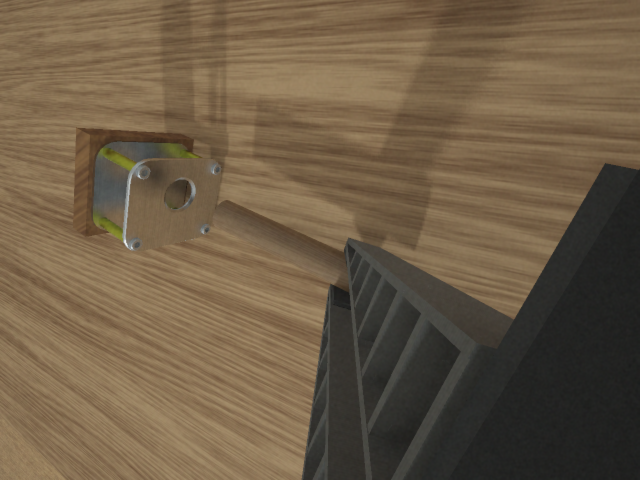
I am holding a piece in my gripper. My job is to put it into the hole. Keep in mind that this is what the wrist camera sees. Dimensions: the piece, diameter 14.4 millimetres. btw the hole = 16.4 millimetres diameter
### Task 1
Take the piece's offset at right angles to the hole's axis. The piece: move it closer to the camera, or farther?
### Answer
Closer

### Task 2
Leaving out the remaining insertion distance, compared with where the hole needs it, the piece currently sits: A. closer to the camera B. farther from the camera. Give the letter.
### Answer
B

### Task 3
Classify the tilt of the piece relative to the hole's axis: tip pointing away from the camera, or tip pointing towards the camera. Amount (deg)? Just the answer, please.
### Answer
towards, 3 degrees

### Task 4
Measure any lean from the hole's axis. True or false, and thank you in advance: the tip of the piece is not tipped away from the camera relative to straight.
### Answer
True

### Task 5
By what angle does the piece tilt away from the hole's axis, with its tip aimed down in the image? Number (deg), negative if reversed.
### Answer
3

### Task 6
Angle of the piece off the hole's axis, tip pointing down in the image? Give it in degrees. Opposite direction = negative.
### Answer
3
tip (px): (223, 214)
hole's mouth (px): (180, 195)
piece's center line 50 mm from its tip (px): (309, 255)
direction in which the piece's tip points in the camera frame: [-0.85, -0.38, 0.36]
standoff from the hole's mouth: 25.3 mm
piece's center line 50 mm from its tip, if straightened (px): (305, 258)
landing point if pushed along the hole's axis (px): (188, 195)
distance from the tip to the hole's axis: 5.0 mm
